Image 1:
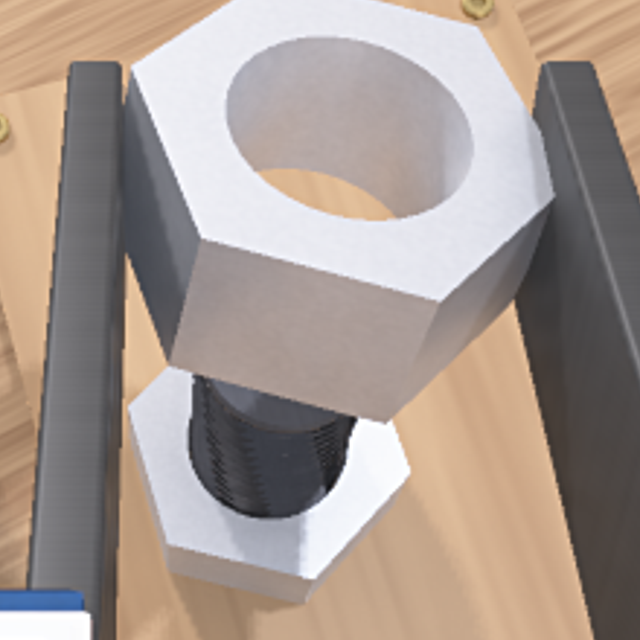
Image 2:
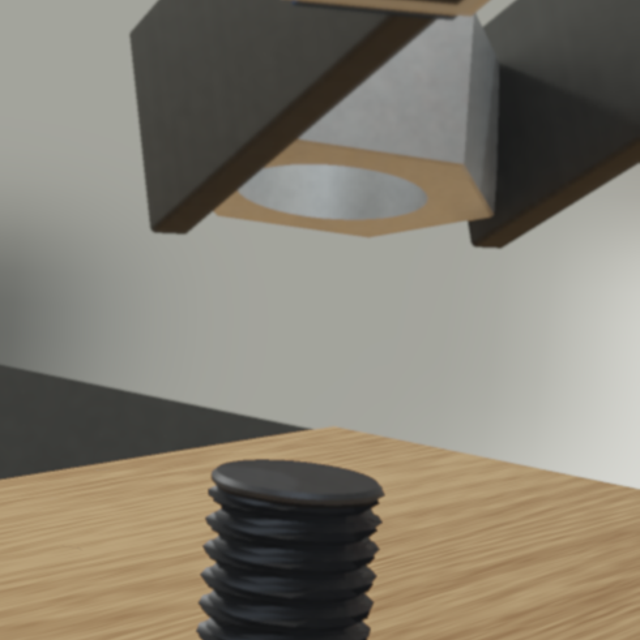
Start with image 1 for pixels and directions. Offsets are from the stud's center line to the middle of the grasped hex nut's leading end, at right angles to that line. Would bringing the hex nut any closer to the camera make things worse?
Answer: Yes
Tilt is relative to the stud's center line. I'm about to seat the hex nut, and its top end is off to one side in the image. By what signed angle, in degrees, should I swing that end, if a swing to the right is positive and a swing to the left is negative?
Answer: -5°
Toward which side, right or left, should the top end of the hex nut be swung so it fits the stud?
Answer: left
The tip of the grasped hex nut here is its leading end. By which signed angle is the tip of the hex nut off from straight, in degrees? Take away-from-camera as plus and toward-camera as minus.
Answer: -18°
